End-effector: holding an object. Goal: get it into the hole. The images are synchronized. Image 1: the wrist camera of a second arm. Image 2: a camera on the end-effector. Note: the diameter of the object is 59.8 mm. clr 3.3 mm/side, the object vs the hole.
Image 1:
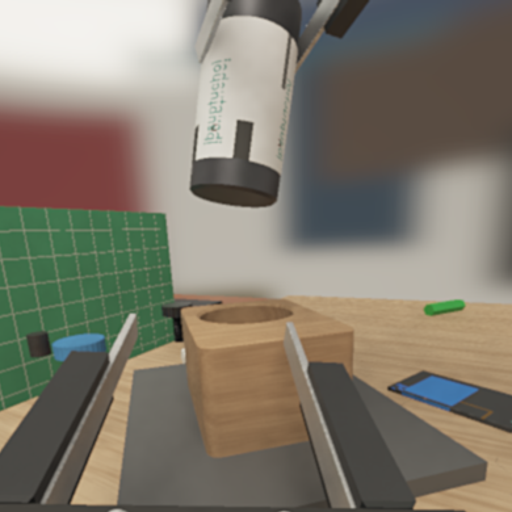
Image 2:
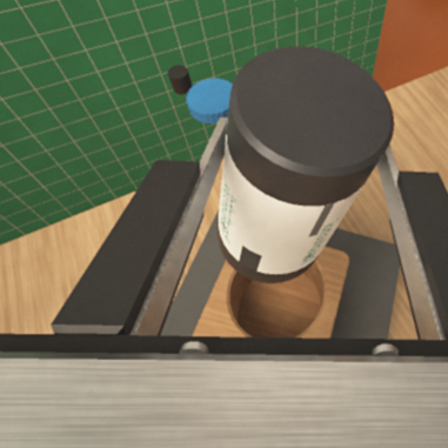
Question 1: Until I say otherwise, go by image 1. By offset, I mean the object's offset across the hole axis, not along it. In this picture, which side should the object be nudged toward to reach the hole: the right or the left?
It should be nudged toward the right.
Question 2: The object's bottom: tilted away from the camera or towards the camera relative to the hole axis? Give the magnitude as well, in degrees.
5° towards
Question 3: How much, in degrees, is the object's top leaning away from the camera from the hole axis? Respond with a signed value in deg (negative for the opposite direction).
5
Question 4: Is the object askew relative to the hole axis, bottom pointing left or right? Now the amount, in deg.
10° left
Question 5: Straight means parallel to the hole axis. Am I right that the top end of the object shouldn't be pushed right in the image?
Yes
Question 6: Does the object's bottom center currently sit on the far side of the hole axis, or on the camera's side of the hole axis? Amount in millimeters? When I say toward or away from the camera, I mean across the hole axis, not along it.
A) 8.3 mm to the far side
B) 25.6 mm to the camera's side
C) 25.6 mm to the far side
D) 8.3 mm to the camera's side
A
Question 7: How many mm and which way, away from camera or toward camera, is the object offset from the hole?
8.3 mm away from the camera.
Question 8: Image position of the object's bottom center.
[233, 198]
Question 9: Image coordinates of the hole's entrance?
[246, 312]
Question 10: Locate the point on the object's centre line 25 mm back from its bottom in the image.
[237, 159]
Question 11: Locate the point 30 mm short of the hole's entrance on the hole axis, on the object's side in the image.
[244, 269]
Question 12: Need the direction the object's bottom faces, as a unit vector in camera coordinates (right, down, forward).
[-0.12, 0.98, 0.15]
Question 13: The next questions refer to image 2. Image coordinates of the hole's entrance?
[277, 289]
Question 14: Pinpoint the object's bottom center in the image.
[271, 230]
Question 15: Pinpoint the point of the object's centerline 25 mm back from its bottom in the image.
[278, 211]
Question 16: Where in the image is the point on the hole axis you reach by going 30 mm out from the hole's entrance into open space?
[275, 275]
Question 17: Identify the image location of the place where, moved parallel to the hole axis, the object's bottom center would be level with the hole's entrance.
[277, 275]
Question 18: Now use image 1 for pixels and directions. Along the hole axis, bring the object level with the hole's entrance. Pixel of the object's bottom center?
[239, 310]
